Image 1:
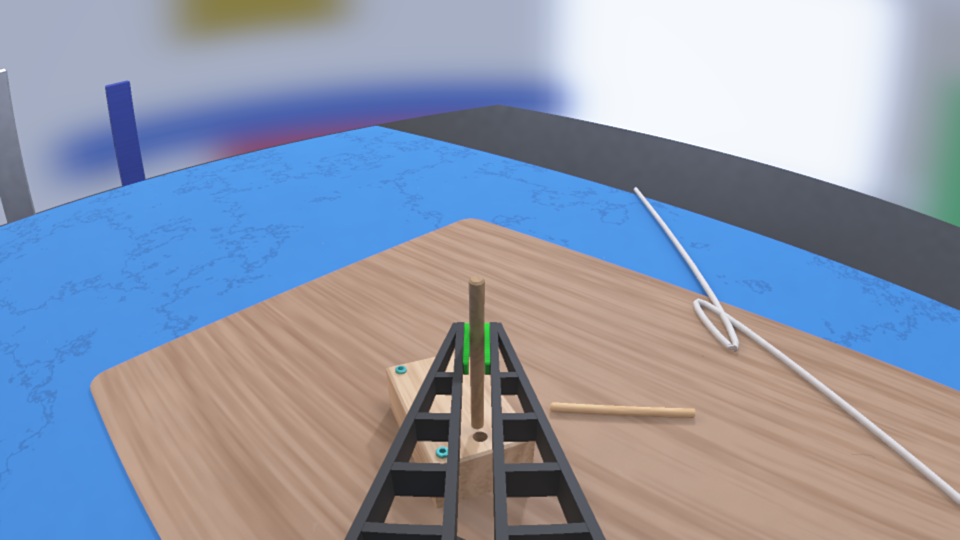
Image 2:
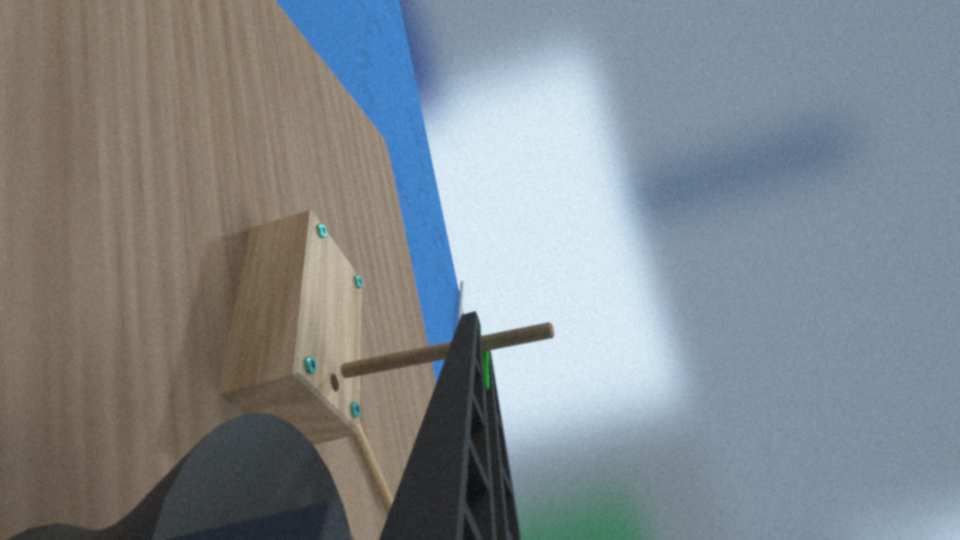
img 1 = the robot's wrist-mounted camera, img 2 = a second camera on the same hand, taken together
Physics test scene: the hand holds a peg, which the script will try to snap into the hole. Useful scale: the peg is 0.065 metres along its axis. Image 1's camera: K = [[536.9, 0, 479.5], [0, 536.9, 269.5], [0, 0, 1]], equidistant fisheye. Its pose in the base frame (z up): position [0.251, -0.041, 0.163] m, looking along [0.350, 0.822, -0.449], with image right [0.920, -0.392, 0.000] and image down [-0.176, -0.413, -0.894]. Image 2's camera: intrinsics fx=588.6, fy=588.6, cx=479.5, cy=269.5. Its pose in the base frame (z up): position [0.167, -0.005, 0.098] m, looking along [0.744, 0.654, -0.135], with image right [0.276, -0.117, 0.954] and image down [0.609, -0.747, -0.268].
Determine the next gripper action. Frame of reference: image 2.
Tilt the peg's tail end 3 deg up in the image and 5 deg away from the camera, pivoting on its leading end. Shift the peg 2.6 mm down in the image and 2.3 mm towards the camera. Then push it straight in.
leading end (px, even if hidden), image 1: (477, 425)
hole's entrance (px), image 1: (480, 436)
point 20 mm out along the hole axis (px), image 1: (480, 395)
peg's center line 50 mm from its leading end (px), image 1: (476, 319)
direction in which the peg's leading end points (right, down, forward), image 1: [0.00, 0.84, 0.55]
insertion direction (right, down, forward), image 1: [0.00, 0.89, 0.45]
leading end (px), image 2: (343, 371)
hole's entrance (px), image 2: (334, 382)
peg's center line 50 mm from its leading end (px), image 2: (500, 340)
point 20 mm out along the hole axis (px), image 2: (397, 366)
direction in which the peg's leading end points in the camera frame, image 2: [-0.95, 0.22, 0.23]
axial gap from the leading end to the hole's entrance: 2.5 mm
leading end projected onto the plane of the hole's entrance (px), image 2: (335, 373)
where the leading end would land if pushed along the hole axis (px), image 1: (477, 430)
